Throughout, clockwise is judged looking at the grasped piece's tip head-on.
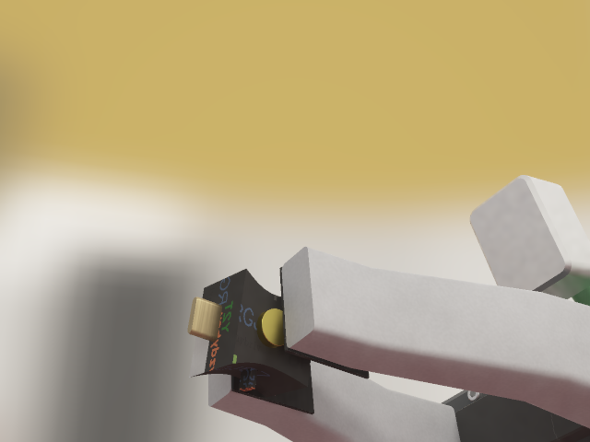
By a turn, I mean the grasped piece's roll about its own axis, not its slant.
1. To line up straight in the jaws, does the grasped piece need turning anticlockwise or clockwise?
Anticlockwise
